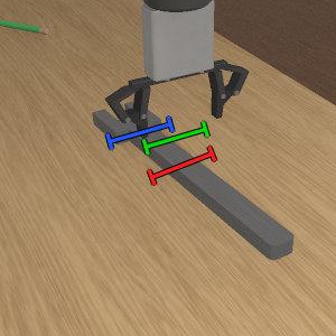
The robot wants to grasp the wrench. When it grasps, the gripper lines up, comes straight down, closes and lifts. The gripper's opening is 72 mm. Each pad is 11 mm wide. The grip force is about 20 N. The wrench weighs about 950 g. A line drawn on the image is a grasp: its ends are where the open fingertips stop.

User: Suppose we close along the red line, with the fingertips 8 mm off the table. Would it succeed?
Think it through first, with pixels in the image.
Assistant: Open fingertips: [151, 177] and [212, 153]
Way in: clear.
The fingers overlap it by 7 mm from their tips.
Width at the pads: 25 mm
Once gripped, the pads press on it head-on.
Weight: about 950 g
Center of mass: [177, 163], 7 mm horizontally from the middle of where it's gripped
The pads can hold that.
Answer: Yes.
